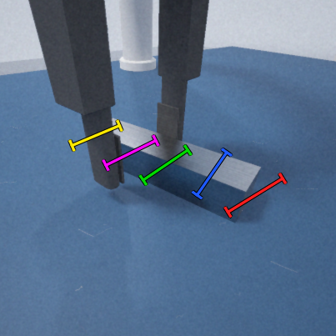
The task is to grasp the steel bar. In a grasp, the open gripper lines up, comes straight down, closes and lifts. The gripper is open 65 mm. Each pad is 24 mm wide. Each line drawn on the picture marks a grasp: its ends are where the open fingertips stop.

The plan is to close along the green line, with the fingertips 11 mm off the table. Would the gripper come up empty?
No.
